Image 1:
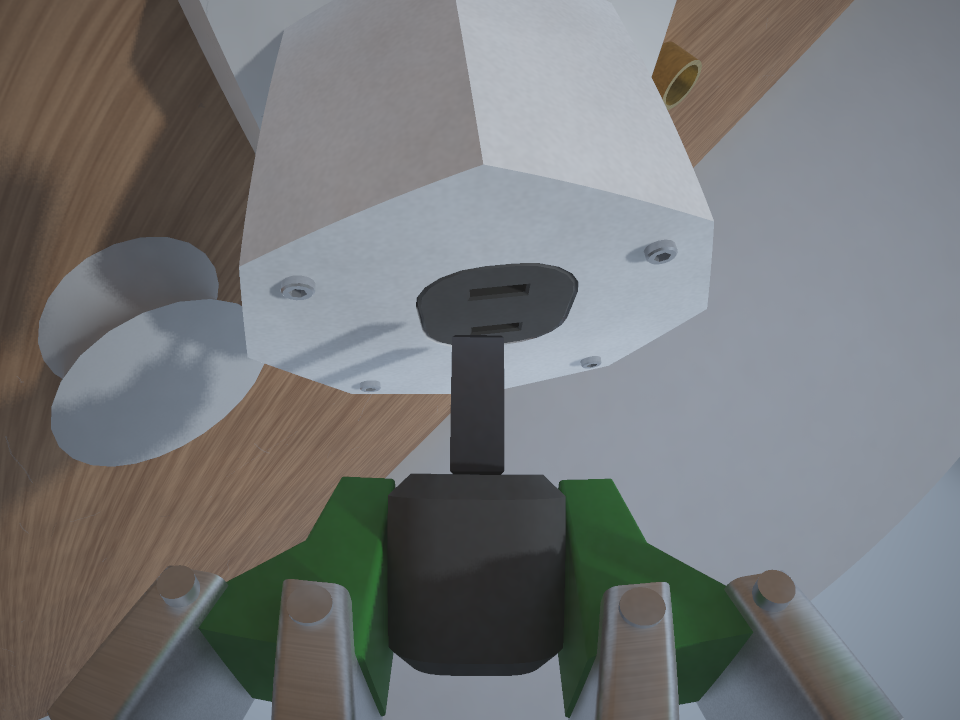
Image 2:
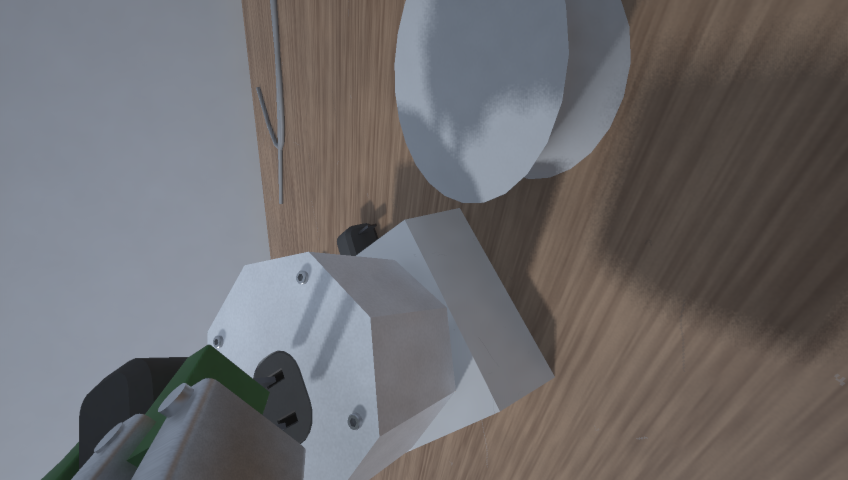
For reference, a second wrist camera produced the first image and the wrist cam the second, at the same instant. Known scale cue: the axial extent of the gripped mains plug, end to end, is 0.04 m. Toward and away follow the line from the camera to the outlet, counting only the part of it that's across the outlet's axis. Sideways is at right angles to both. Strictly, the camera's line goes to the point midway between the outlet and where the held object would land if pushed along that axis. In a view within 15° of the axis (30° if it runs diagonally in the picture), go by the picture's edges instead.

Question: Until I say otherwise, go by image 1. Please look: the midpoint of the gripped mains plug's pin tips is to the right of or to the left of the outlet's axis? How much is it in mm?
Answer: left, 3 mm

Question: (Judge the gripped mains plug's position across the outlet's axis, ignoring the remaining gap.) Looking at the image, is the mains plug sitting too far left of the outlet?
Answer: Yes

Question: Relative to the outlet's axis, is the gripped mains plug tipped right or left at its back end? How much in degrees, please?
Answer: left, 7°

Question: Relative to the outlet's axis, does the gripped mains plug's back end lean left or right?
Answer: left

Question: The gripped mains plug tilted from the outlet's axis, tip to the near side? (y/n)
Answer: yes

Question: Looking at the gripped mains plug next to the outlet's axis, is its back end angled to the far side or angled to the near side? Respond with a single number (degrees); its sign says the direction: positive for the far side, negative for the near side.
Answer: 5

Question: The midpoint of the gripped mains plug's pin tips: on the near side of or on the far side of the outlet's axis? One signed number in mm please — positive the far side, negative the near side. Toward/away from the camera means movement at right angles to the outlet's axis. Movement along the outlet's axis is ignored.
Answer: -2

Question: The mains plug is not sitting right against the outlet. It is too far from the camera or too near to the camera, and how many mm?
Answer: Too near to the camera, by 2 mm.

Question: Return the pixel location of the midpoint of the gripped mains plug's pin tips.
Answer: (477, 348)

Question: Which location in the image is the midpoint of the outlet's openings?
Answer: (496, 312)

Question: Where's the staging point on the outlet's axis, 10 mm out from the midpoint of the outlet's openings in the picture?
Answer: (506, 379)

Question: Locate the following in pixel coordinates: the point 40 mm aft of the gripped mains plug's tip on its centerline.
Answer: (475, 645)

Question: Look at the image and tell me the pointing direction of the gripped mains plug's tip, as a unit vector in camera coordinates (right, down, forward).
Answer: [0.01, -0.97, 0.22]

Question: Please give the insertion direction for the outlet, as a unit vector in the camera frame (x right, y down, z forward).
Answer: [-0.11, -0.94, 0.32]

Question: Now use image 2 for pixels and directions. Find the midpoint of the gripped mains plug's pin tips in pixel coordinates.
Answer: (273, 406)

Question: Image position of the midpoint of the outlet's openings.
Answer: (280, 399)

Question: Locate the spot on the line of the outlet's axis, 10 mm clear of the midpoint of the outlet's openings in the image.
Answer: (251, 409)

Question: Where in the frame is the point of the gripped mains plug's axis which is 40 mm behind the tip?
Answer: (106, 435)

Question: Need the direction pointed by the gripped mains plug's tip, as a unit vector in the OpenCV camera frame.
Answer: [0.43, 0.24, 0.87]

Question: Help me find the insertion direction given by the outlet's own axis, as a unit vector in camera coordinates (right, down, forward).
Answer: [0.48, 0.10, 0.87]

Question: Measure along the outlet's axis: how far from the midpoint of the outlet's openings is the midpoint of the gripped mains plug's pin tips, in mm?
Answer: 6 mm

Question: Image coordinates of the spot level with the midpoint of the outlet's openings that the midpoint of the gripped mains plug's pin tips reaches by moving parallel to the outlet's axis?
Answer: (289, 400)

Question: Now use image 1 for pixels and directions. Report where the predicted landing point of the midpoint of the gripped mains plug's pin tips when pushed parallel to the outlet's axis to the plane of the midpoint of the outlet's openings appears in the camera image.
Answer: (473, 310)
